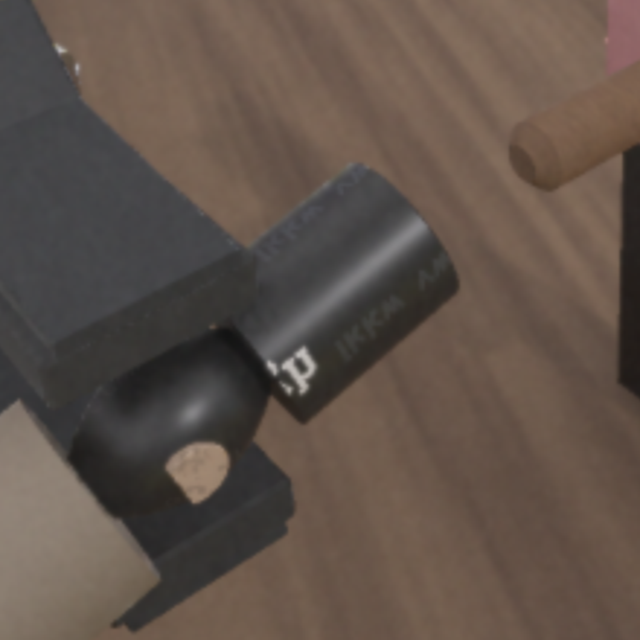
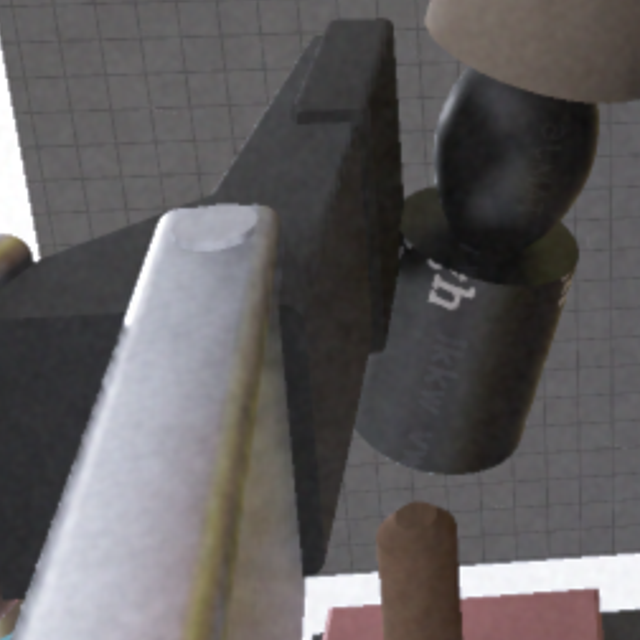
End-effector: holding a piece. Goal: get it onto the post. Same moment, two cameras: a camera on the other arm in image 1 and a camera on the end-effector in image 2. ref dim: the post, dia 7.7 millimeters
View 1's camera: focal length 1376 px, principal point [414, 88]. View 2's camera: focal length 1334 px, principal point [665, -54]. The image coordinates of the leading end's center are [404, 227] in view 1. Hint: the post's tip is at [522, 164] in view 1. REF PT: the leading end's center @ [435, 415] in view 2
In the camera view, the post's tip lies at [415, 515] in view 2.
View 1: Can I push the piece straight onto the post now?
No. Tilt the piece's back end 11° up in the image and 13° towards the camera, pivoting on its leading end. Move the piece 3.9 mm towards the camera. Then push it straight on.
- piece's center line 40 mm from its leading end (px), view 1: [67, 507]
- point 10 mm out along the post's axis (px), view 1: [445, 205]
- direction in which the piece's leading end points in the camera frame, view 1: [0.75, -0.59, 0.30]
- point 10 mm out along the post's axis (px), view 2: [410, 426]
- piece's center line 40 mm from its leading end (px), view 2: [552, 20]
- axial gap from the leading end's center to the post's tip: 13.0 mm
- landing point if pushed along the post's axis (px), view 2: [441, 533]
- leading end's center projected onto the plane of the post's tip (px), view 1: [504, 173]

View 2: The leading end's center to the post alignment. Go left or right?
left

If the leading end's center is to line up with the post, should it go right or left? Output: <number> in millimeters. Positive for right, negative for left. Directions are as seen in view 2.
-2.3
